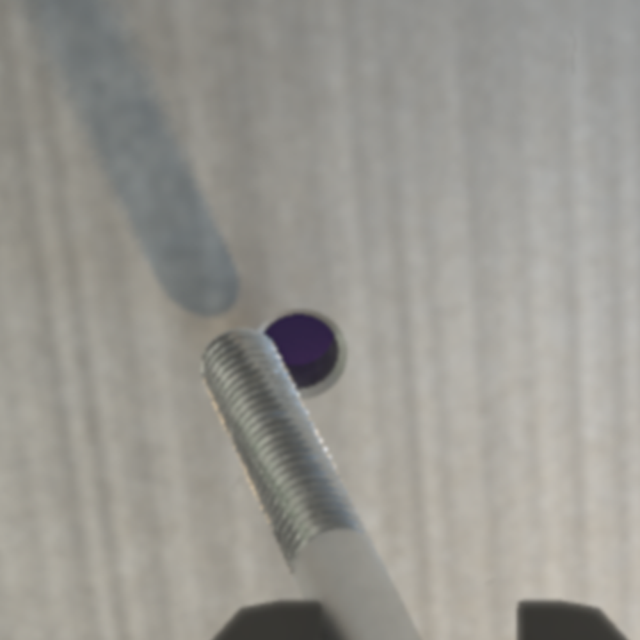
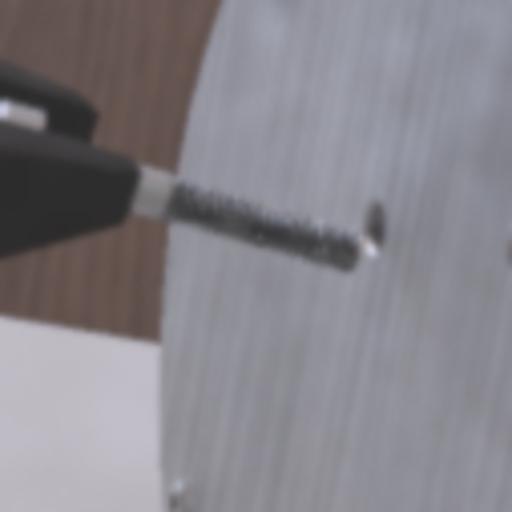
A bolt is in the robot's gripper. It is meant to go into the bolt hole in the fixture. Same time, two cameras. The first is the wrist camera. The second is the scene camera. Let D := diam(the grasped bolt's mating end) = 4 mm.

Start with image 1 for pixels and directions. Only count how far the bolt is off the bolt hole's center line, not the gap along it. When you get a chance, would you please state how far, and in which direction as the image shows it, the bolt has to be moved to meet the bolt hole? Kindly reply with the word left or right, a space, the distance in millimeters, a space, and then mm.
right 3.2 mm
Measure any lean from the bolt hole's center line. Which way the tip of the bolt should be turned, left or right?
It should be turned to the right.
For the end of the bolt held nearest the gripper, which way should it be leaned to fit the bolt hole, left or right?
left
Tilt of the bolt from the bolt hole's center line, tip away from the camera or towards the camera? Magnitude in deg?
11° towards
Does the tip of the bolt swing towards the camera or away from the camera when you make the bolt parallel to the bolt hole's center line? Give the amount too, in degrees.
11° away
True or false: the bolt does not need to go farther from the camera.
False
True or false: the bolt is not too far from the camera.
True
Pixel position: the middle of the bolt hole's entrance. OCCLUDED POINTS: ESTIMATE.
(298, 354)
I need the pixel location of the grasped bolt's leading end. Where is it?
(236, 359)
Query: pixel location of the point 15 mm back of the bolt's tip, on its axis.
(318, 529)
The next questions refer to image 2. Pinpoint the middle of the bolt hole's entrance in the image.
(374, 226)
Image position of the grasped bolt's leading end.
(355, 253)
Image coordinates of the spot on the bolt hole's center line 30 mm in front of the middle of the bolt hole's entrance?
(45, 221)
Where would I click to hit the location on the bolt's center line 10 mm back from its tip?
(248, 221)
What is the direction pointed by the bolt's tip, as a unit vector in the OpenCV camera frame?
[0.92, 0.31, 0.24]
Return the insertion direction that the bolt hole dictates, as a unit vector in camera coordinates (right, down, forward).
[0.91, 0.08, 0.40]
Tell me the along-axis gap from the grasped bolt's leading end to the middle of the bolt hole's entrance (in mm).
2.7
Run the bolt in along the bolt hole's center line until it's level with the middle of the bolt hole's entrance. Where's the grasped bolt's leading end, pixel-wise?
(384, 254)
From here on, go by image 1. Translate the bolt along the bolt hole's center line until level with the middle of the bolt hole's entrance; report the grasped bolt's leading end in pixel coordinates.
(235, 340)
